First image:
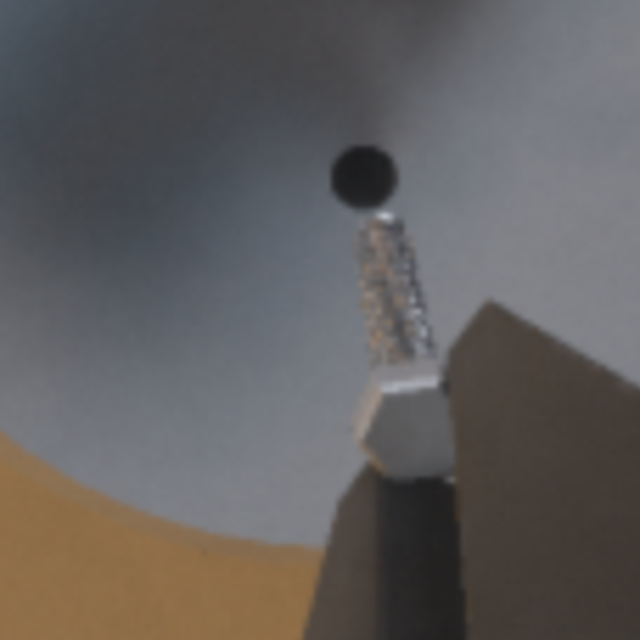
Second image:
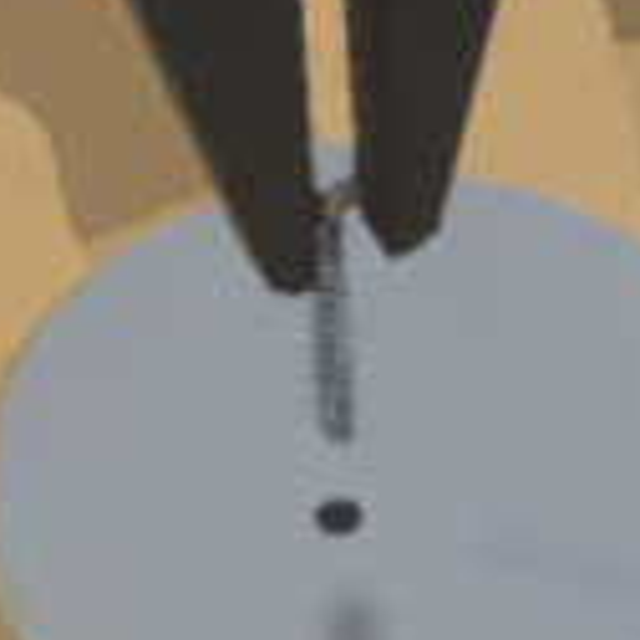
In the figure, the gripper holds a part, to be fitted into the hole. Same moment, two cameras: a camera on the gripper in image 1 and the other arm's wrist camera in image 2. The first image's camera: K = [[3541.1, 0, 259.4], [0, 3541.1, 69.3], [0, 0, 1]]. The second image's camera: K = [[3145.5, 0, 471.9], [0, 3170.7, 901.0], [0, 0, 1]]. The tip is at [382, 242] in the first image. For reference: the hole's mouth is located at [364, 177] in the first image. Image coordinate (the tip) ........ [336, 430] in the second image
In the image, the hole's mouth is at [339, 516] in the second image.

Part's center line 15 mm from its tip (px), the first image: [401, 350]
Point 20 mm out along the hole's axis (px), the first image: [376, 302]
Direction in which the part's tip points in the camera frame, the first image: [-0.03, -0.28, 0.96]
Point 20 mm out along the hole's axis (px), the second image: [323, 315]
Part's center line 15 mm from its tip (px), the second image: [326, 276]
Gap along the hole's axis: 9.6 mm
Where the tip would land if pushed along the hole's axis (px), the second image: [343, 523]
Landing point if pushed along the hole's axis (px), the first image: [376, 185]
